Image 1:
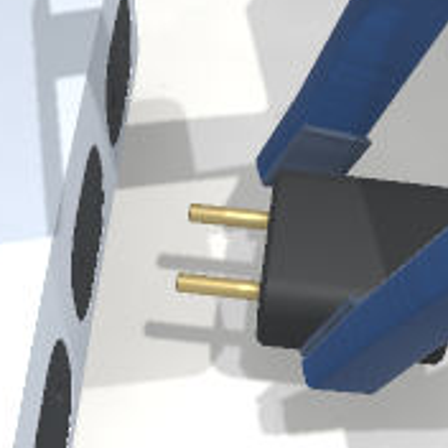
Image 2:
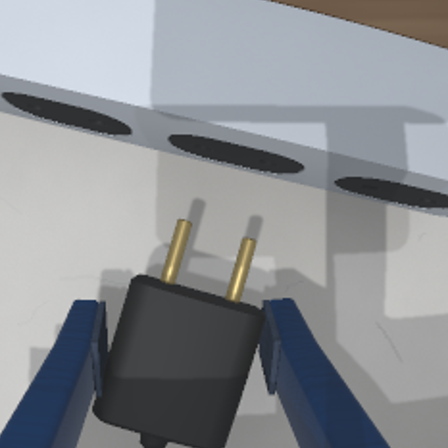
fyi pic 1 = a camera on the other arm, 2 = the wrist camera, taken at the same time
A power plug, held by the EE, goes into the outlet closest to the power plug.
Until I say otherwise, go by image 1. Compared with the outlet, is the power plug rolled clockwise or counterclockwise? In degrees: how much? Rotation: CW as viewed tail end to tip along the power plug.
Clockwise, 1°

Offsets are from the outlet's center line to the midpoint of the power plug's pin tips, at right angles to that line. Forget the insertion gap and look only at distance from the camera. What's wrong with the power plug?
Too far from the camera.

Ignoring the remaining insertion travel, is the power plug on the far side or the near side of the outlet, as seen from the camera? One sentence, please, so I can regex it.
It is on the far side.

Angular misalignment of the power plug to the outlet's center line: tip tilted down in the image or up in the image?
Up

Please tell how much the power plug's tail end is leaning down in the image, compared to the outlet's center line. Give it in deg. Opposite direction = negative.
2

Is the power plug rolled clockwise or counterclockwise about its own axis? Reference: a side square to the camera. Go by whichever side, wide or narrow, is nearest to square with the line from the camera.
Clockwise

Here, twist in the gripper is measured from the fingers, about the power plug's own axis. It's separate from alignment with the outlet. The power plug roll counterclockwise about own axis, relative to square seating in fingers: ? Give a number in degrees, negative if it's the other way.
1
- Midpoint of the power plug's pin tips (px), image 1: [183, 246]
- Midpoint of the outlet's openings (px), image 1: [88, 232]
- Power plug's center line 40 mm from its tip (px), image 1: [361, 266]
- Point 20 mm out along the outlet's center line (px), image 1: [177, 238]
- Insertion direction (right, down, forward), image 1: [-1.00, -0.07, 0.06]
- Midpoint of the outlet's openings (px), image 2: [235, 155]
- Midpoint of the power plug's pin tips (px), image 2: [217, 229]
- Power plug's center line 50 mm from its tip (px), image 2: [167, 396]
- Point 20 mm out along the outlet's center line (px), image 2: [219, 225]
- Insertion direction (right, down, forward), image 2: [0.24, -0.95, 0.20]
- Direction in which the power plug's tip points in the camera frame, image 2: [0.28, -0.94, 0.19]
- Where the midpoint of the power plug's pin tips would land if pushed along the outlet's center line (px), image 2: [234, 157]
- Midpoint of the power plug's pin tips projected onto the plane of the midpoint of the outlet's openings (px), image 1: [90, 240]

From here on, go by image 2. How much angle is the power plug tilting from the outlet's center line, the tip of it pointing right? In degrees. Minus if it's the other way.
3

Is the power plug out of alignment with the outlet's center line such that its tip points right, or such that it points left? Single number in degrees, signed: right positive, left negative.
3
